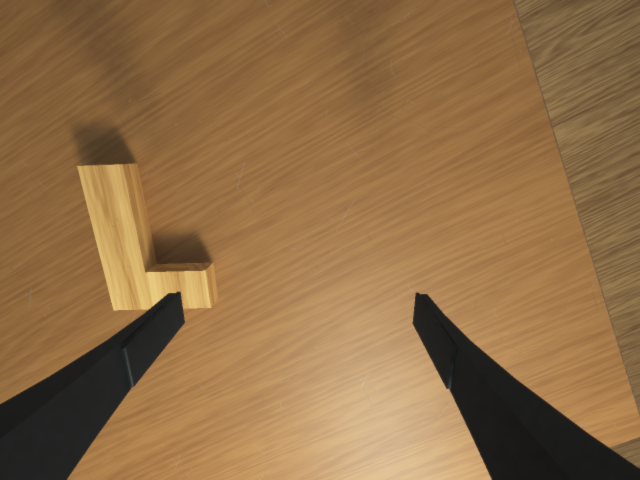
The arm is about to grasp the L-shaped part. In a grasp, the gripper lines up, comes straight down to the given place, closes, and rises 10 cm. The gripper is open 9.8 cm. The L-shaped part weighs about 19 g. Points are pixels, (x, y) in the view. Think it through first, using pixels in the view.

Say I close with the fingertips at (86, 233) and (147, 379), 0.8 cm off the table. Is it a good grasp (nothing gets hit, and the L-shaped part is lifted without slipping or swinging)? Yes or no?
Way in: clear.
The fingers overlap it by 0.5 cm from their tips.
They only catch its edge, so the first finger pushes it aside.
Answer: No
